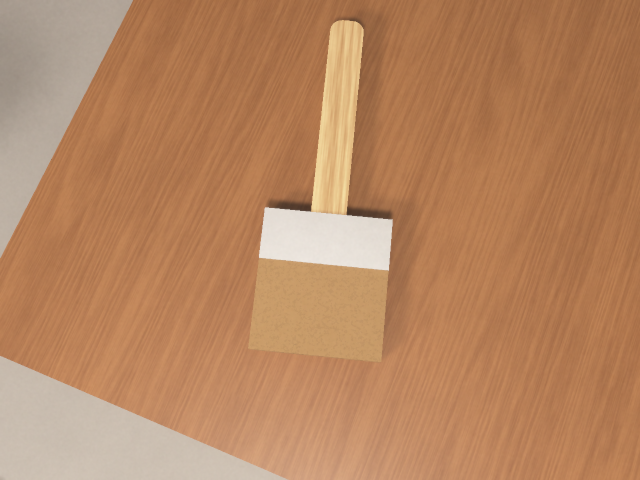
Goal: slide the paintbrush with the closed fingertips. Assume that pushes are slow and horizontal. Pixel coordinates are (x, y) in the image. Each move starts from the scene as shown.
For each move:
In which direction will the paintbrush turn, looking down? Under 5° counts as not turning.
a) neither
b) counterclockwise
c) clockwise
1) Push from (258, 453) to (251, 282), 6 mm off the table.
c
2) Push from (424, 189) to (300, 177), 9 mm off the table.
b
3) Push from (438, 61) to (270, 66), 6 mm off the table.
b
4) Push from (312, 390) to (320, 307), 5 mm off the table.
a
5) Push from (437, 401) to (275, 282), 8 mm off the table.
c
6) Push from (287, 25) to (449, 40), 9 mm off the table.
c
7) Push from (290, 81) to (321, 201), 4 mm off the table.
c
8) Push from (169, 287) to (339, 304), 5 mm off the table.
b
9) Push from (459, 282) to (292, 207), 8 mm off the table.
a
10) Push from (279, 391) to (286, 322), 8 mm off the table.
a
